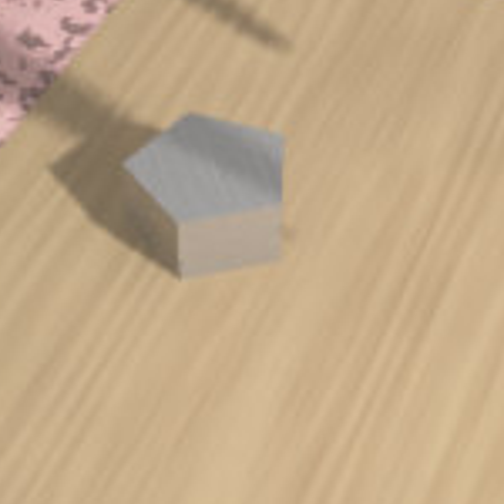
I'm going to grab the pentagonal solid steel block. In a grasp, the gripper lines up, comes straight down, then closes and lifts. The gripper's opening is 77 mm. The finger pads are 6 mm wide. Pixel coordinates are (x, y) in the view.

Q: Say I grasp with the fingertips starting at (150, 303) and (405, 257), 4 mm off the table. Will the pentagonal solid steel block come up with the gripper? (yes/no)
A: no
